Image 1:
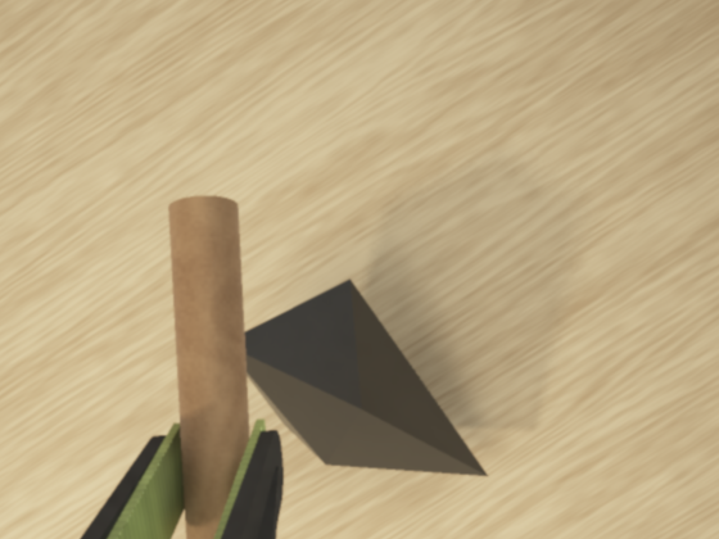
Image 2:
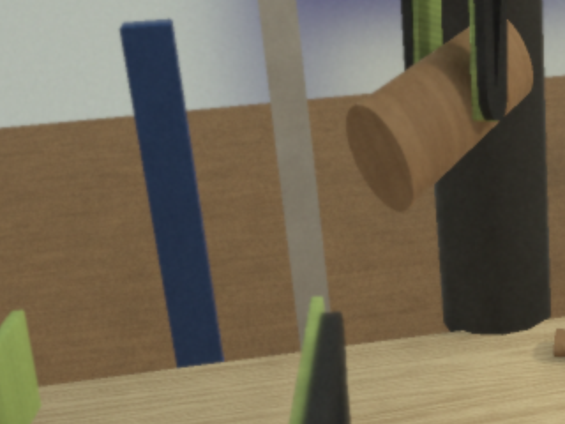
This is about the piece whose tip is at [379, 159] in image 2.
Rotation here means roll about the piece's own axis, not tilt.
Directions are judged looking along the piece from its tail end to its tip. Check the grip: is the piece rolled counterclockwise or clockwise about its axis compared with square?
clockwise
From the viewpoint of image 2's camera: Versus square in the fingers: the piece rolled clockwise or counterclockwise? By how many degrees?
counterclockwise, 16.7°
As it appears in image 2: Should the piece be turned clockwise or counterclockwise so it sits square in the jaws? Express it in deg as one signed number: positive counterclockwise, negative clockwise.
-16.7
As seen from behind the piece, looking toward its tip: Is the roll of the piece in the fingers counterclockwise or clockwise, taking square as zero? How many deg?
clockwise, 16.7°
